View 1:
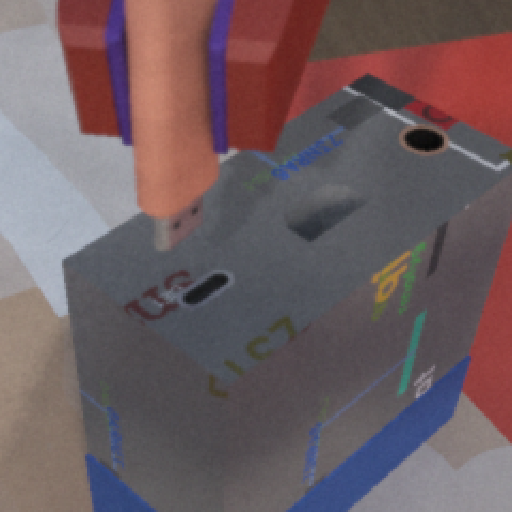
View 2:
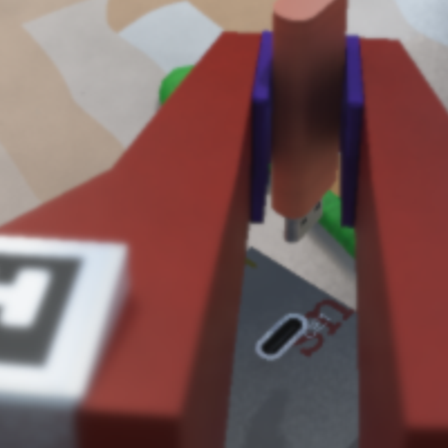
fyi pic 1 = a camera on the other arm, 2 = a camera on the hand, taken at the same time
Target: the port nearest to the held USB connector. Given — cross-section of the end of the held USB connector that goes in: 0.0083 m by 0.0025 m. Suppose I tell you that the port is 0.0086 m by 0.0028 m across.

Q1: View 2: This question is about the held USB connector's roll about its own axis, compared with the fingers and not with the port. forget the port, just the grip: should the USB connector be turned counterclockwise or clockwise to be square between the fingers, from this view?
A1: counterclockwise
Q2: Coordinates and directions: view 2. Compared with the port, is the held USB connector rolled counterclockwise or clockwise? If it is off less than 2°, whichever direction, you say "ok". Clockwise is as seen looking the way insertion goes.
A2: counterclockwise
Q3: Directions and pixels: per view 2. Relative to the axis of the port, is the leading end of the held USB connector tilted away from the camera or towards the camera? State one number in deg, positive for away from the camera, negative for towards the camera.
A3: -1
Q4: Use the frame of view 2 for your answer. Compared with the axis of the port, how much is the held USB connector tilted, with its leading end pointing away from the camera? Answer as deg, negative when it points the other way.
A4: -1
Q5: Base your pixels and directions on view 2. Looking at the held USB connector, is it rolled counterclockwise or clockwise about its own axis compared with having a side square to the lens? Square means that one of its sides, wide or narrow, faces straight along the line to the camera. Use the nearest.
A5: clockwise
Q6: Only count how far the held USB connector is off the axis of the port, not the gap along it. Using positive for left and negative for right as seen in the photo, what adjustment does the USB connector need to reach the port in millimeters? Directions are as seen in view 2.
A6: +3 mm
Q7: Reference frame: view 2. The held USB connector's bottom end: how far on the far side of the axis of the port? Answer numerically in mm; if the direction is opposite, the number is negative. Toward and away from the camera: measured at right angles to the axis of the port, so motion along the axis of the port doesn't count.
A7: 8
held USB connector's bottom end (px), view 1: (178, 234)
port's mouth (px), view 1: (205, 289)
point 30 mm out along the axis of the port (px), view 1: (207, 109)
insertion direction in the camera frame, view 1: [-0.01, 0.60, 0.80]
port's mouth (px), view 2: (282, 336)
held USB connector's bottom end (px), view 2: (303, 226)
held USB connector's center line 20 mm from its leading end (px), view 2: (306, 122)
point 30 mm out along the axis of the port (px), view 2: (285, 200)
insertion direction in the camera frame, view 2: [-0.02, 0.74, 0.67]
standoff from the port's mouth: 16 mm
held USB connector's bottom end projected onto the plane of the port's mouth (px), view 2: (300, 297)
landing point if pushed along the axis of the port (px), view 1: (180, 325)
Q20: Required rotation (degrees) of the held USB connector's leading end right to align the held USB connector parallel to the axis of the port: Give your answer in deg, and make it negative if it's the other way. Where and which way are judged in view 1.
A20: 0
